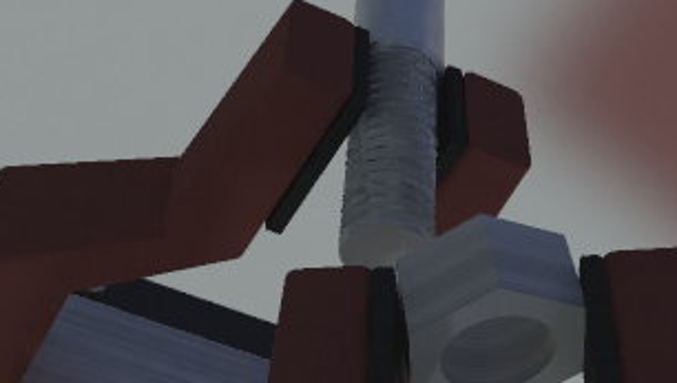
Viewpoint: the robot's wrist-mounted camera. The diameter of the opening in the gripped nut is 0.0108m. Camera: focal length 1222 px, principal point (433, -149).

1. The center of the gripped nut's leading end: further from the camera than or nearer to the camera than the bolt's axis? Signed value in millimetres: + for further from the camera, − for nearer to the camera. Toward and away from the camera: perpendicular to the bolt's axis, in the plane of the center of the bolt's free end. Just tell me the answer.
-3
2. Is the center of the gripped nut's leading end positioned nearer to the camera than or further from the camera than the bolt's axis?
Nearer
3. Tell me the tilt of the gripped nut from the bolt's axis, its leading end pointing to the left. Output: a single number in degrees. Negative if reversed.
+10.1
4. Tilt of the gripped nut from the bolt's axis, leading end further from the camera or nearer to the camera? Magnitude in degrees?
Further, 0.6°
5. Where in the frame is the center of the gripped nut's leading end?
(480, 276)
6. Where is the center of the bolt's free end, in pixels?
(385, 254)
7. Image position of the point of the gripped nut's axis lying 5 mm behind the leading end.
(490, 321)
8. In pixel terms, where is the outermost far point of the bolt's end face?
(386, 285)
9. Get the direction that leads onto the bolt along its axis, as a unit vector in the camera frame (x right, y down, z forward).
[0.02, -0.55, 0.84]
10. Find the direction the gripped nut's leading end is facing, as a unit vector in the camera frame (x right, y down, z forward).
[-0.16, -0.54, 0.83]
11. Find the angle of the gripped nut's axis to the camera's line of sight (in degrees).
53.1°
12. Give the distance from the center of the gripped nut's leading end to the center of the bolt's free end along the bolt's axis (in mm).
5 mm
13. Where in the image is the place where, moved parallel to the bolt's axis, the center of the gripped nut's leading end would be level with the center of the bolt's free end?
(479, 237)
